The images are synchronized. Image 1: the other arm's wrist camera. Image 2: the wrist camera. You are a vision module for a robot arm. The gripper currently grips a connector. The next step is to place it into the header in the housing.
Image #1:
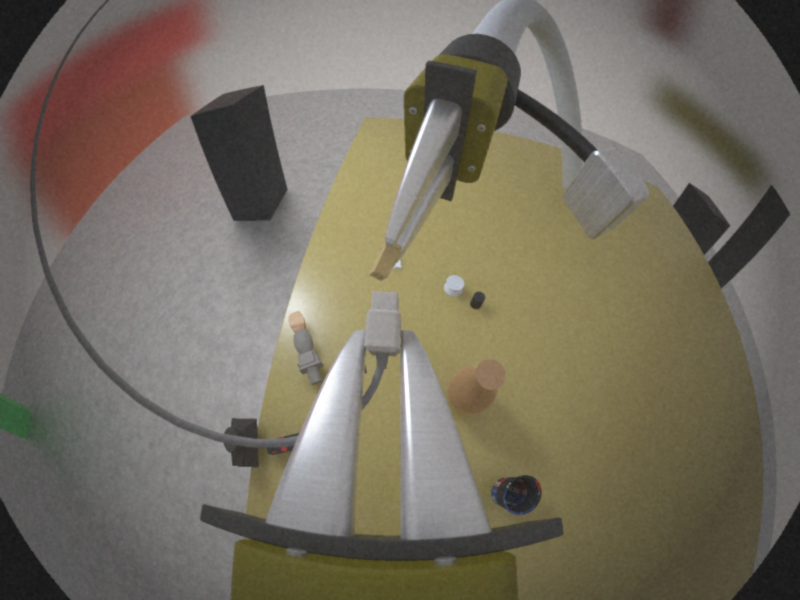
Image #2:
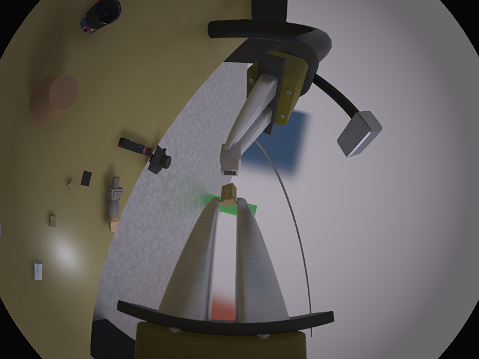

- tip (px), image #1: [377, 276]
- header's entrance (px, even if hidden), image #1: [386, 297]
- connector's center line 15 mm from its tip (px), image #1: [391, 247]
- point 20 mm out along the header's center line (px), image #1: [389, 255]
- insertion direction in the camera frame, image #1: [-0.05, 0.94, -0.34]
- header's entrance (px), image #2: [229, 173]
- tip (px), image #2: [229, 186]
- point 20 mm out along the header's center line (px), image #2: [227, 198]
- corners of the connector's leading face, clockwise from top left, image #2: [222, 185], [232, 182], [236, 187], [226, 190]
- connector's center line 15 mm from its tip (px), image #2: [228, 202]
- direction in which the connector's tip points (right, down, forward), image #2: [0.01, -0.70, 0.71]
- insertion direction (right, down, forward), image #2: [0.05, -0.89, 0.45]
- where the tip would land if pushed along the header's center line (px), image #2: [230, 175]
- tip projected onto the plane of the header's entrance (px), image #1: [376, 296]
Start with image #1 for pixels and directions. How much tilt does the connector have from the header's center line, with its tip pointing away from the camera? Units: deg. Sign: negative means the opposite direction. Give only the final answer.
4.3
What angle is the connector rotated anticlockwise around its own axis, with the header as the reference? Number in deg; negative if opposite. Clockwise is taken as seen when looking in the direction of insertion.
26.2
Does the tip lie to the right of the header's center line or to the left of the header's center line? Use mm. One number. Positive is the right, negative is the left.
-4
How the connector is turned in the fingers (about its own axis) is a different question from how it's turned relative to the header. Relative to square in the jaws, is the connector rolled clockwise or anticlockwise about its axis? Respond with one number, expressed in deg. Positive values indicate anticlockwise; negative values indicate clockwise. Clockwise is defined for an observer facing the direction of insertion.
26.2
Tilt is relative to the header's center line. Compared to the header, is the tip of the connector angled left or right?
Left.
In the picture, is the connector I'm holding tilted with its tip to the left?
Yes
